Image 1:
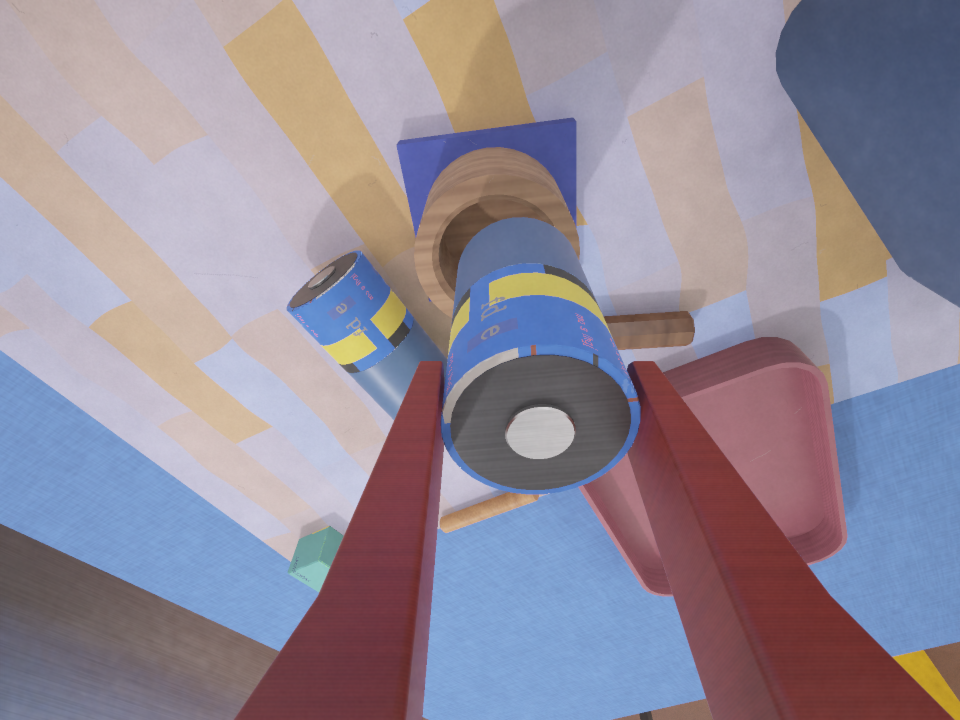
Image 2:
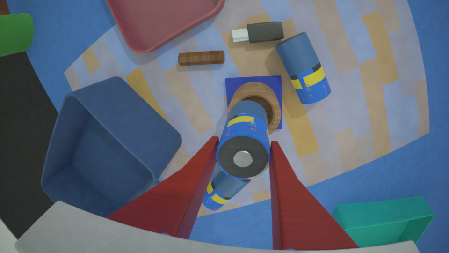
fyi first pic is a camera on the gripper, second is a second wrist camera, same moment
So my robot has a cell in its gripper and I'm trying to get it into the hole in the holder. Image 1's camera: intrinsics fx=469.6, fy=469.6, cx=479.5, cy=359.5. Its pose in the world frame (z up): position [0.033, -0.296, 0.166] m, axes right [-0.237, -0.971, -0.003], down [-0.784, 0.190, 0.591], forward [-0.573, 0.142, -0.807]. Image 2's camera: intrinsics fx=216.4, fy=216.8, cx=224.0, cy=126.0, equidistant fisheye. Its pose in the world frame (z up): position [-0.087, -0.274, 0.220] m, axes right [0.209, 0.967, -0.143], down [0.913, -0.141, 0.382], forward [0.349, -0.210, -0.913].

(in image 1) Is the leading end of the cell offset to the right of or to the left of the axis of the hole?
Right
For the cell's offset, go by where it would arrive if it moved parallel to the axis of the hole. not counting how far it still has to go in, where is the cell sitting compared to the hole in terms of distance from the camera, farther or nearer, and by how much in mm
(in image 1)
farther, 0.8 mm
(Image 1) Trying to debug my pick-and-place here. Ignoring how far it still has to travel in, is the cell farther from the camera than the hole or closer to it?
Farther
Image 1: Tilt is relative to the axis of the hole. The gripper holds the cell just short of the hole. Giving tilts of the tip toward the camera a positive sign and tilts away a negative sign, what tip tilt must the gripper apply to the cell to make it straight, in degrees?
+2°
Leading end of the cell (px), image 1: (517, 276)
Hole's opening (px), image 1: (496, 260)
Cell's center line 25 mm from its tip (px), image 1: (524, 322)
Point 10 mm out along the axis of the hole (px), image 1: (497, 275)
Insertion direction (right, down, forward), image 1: [0.00, -0.59, 0.81]
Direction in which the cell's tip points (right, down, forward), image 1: [0.01, -0.56, 0.83]
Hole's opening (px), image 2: (254, 115)
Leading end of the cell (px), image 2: (247, 118)
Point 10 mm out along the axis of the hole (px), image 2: (253, 119)
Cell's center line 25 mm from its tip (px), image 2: (246, 131)
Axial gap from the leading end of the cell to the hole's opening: 10.7 mm
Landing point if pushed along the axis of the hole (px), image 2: (248, 114)
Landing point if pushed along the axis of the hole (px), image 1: (515, 260)
